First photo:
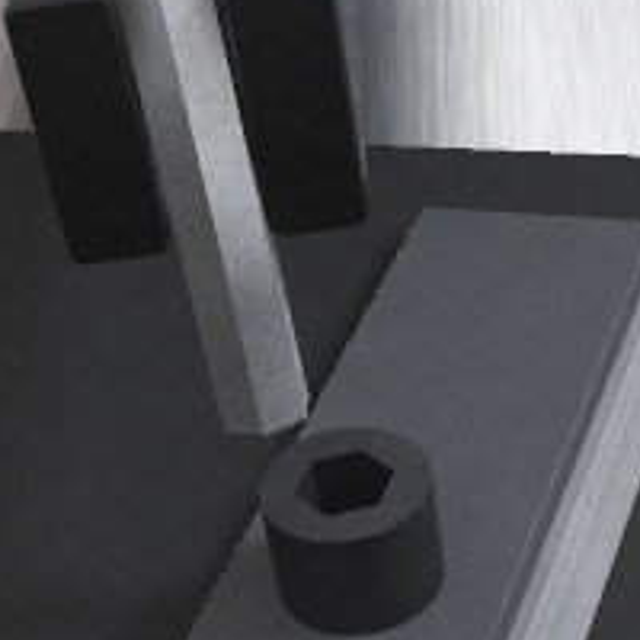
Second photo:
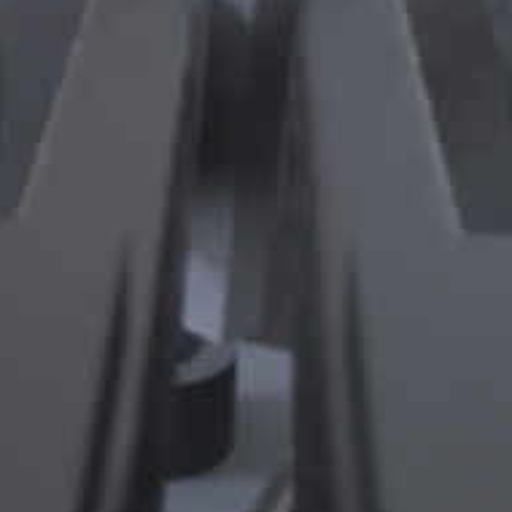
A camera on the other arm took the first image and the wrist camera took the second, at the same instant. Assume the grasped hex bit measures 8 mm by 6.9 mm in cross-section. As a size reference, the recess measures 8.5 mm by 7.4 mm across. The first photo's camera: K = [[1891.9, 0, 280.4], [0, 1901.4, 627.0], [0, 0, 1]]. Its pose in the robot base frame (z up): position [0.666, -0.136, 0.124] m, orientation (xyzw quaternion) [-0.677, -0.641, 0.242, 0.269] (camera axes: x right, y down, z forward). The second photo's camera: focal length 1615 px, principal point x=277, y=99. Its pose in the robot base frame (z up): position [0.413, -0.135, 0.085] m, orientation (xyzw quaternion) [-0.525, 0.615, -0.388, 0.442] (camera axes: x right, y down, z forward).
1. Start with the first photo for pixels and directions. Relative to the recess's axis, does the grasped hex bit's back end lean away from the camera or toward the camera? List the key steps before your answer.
If it were straight, the grasped hex bit would be seen about 53° from end-on
It's seen about 65° from end-on
Its back end leans 65 - 53 = 12° away from the camera, so its tip points toward the camera
Answer: Away
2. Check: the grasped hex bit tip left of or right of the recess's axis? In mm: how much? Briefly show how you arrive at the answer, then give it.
Tip at x=267, y=419, recess at x=344, y=482
Gap along the axis ≈ 4.9 mm
Pushed straight in, it lands at x=277, y=464
Its miss has a component of 63.0 px left
Scale that way ≈ 12.0 px/mm
Offset = 63.0 / 12.0 = 5.2 mm
Answer: Left, 5.2 mm
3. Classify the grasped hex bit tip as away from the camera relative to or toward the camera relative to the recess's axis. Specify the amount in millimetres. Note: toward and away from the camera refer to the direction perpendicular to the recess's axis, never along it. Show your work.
The first photo: tip at x=267, y=419, recess at x=344, y=482
The second photo: tip at x=221, y=319, recess at x=161, y=344
Let g be the gap along the axis, d the offset away from the first photo's camera, and s the offset to the right in the first photo
s ≈ -5.3 mm
In the first photo it looks 6.2 mm out along the axis: 0.77 g + 0.63 d + 0.01 s = 6.2
In the second photo it looks 2.3 mm out along the axis: 0.86 g - 0.51 d - 0.03 s = 2.3
Solving: g = 4.9 mm, d = 4.0 mm
Answer: Away, 4.0 mm
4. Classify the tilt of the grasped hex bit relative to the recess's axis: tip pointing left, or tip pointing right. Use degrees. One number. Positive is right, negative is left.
2
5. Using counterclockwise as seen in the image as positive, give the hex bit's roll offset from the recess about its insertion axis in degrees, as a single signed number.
21
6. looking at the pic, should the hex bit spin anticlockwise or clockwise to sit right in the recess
clockwise
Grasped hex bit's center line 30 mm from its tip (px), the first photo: x=182, y=58
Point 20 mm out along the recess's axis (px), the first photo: x=309, y=278
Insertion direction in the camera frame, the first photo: [0.16, 0.71, 0.68]
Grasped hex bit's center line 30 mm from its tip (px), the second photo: x=248, y=44
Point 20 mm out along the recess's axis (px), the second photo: x=164, y=152
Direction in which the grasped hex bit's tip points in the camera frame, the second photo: [-0.09, 0.83, 0.56]
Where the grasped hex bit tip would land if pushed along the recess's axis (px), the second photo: x=220, y=365
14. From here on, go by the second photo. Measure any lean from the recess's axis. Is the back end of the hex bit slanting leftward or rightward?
It slants rightward.
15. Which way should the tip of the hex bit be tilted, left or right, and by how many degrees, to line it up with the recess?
Right, 3 degrees
